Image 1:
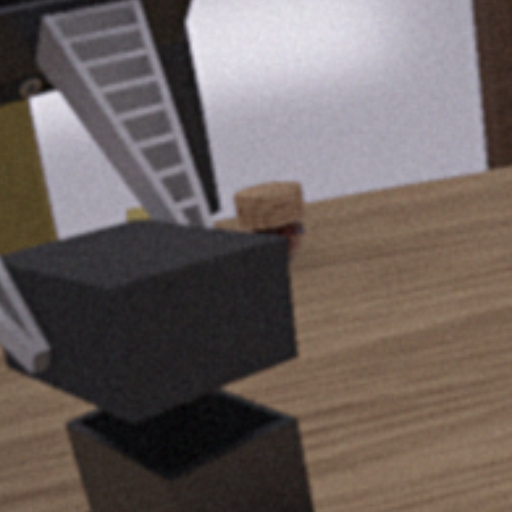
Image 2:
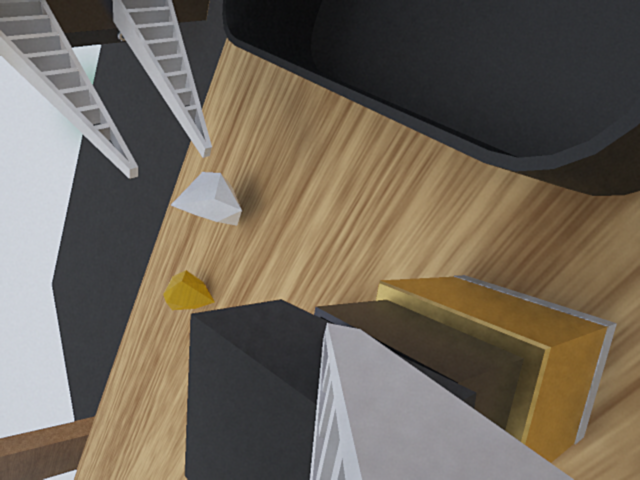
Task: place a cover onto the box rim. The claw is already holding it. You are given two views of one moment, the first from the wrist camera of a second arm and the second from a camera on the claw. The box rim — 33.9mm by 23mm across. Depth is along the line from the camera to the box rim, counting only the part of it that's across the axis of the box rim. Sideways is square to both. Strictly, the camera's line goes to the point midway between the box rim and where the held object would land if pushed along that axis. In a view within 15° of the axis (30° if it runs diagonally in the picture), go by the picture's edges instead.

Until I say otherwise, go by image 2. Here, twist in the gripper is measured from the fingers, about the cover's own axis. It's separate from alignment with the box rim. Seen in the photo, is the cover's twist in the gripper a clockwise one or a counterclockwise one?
It's a counterclockwise twist.
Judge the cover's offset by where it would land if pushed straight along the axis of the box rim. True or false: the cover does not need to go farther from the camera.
False
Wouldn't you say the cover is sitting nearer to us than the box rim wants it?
Yes
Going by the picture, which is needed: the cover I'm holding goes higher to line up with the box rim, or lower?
higher
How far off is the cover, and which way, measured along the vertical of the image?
2.9 mm toward the bottom
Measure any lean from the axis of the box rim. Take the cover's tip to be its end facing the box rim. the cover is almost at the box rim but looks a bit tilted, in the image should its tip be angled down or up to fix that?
its tip should be angled down.
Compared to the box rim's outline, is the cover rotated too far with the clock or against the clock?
against
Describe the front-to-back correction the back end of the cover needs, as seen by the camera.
Leaning toward the camera
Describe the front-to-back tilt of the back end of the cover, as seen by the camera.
Leaning away from the camera
